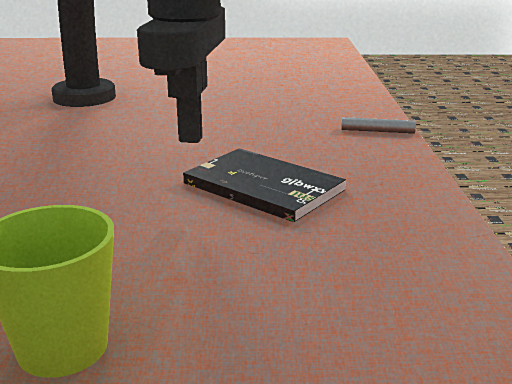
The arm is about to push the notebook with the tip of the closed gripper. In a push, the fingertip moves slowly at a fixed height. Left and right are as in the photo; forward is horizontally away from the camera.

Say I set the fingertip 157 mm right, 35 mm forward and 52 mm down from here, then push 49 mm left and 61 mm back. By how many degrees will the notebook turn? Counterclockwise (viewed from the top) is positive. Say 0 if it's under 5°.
-36
